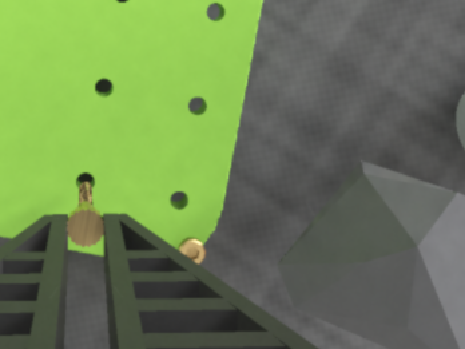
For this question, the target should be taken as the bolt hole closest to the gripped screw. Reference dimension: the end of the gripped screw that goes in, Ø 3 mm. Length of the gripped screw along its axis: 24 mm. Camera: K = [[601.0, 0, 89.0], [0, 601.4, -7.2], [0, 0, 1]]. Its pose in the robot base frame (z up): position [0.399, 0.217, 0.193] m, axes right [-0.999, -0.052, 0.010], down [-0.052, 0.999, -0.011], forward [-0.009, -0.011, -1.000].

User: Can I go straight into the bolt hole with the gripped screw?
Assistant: Yes. It's lined up and straight, so slide it straight in.
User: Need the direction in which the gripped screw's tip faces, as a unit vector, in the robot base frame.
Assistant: [0.00, 0.00, -1.00]
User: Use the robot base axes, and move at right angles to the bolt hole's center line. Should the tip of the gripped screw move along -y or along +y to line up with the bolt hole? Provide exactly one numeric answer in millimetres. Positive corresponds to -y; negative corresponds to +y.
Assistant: +0.1
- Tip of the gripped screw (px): x=85, y=188
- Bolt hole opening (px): x=85, y=182
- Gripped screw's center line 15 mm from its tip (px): x=85, y=211
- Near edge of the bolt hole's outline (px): x=85, y=172
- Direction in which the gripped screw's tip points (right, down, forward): [-0.01, 0.01, 1.00]
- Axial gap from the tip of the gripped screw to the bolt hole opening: 4.4 mm
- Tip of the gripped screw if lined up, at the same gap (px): x=85, y=187
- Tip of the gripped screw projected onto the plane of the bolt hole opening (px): x=85, y=182
